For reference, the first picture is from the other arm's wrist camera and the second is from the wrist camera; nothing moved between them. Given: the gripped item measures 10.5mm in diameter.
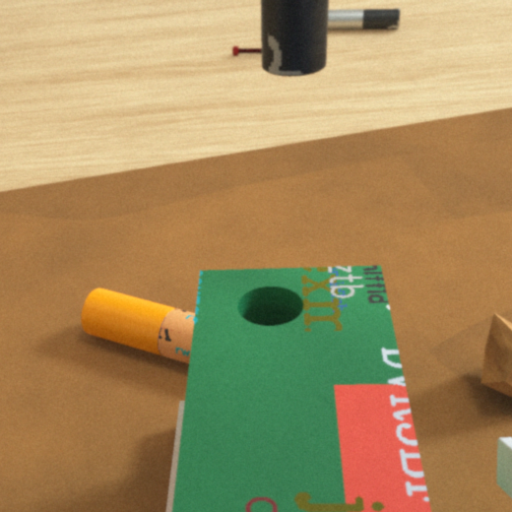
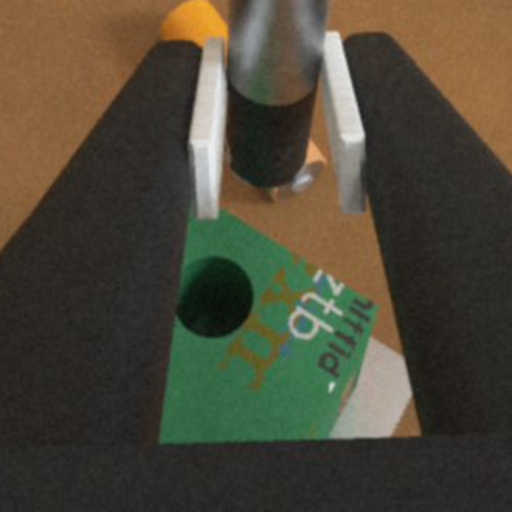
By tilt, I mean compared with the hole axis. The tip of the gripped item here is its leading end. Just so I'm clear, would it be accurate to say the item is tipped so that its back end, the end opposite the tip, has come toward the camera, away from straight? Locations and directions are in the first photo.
No

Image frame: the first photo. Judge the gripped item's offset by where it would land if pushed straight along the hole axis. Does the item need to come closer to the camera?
Yes.

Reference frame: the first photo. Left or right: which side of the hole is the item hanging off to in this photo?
right
